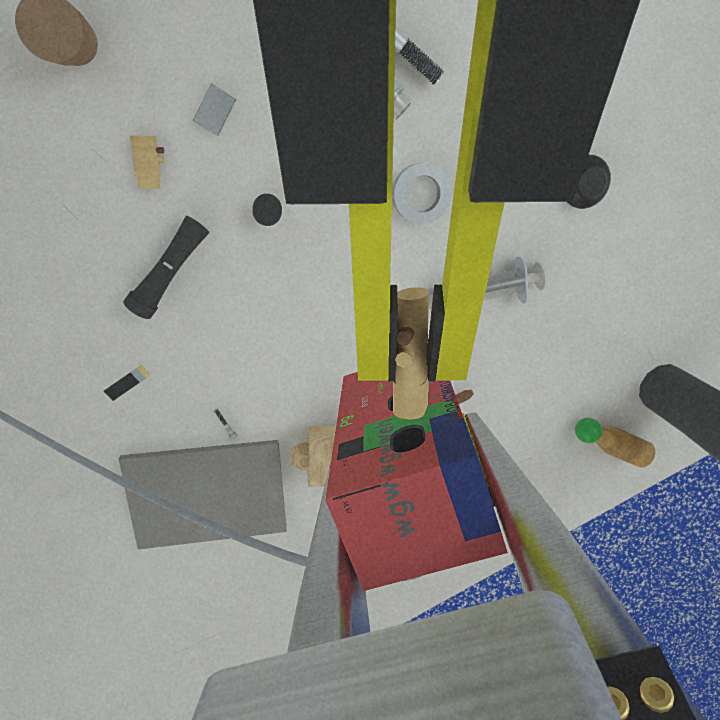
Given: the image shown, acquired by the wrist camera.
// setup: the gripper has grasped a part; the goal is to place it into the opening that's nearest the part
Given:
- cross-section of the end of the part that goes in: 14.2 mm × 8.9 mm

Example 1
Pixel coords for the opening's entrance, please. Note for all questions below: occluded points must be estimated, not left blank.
[407, 437]

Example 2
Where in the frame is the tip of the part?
[410, 409]

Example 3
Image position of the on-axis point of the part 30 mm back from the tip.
[412, 305]

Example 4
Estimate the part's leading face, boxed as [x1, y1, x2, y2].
[393, 400, 426, 419]

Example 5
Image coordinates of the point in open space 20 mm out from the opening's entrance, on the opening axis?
[385, 377]

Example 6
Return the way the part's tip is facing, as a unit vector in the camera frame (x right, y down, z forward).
[0.01, 0.95, 0.32]

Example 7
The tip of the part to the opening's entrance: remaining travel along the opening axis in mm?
9.6 mm

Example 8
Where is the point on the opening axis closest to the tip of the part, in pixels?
[397, 409]

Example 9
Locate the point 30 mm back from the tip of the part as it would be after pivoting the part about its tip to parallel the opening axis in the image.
[376, 311]

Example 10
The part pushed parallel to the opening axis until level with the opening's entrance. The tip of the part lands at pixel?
[420, 438]

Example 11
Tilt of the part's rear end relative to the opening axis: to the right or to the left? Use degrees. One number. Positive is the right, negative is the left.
18

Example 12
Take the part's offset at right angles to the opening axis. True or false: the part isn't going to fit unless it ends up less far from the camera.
False

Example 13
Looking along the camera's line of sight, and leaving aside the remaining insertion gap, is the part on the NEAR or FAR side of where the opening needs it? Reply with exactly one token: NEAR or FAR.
NEAR

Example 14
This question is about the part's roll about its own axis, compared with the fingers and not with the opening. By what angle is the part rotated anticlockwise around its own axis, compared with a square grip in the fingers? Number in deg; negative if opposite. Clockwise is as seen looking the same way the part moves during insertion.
-13

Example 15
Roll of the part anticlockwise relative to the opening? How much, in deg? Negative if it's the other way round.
-14

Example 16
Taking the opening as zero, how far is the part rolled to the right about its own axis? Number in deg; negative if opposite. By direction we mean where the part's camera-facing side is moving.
-14

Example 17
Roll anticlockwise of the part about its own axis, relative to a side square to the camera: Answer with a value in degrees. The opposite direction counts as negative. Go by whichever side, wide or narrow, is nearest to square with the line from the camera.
-10

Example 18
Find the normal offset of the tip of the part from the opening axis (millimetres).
4.7 mm
